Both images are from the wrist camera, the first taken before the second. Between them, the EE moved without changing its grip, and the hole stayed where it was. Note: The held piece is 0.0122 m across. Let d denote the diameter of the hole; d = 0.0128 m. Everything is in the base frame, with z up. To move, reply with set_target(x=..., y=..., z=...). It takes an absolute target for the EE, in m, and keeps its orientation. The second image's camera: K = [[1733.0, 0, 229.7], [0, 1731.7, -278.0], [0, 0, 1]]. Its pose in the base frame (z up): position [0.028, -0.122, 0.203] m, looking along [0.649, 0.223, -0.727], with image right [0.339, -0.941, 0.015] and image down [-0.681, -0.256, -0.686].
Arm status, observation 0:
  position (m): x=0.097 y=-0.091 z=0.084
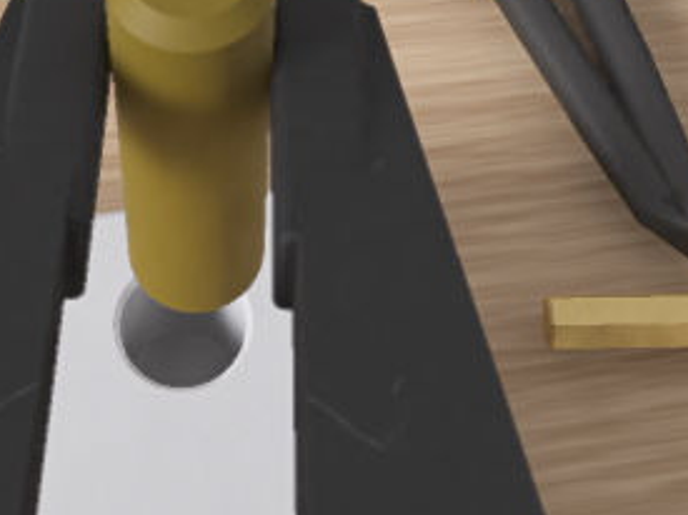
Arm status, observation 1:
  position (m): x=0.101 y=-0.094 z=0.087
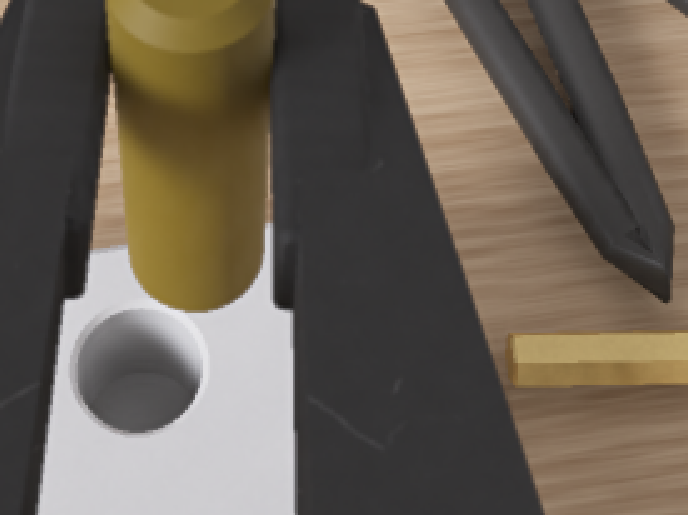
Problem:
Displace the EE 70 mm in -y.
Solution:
set_target(x=0.101, y=-0.164, z=0.087)
